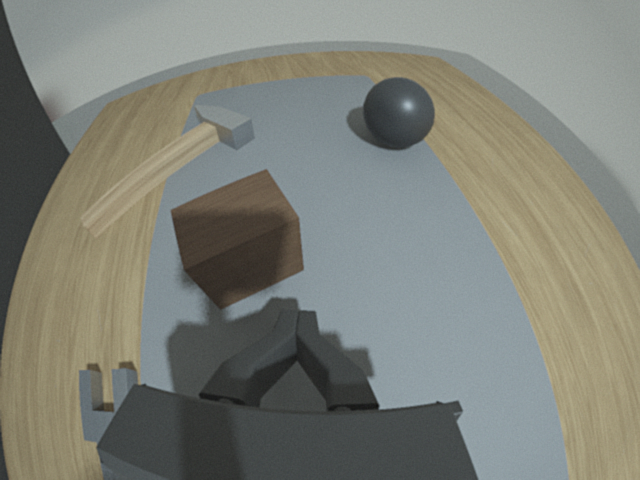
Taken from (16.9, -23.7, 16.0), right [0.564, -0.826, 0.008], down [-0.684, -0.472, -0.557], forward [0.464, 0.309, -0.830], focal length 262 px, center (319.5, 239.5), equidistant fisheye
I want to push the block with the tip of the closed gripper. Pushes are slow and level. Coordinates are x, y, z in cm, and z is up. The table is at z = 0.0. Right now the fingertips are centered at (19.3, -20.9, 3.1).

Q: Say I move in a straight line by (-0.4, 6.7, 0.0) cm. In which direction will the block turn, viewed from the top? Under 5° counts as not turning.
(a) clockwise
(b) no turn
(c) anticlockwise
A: a

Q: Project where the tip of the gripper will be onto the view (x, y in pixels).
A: (204, 263)

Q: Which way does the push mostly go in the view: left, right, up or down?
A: left
